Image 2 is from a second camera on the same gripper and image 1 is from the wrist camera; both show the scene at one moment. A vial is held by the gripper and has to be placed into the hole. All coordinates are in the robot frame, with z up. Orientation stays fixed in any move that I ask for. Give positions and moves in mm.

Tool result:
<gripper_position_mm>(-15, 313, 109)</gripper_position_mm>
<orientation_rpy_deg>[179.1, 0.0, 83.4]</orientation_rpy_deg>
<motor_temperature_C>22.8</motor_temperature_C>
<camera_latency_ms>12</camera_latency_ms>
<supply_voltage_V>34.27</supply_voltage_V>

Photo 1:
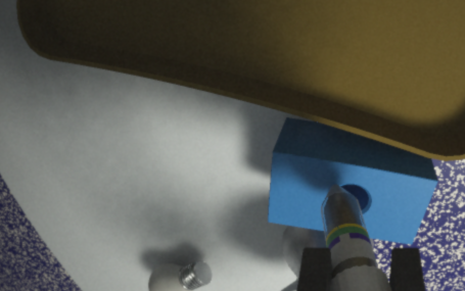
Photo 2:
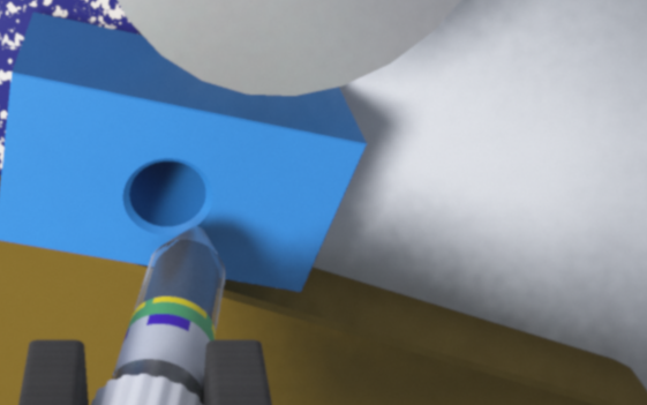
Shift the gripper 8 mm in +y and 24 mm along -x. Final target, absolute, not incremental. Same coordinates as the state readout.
(-39, 321, 109)

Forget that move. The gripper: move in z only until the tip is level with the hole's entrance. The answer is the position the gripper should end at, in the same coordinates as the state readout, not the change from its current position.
(-15, 313, 108)
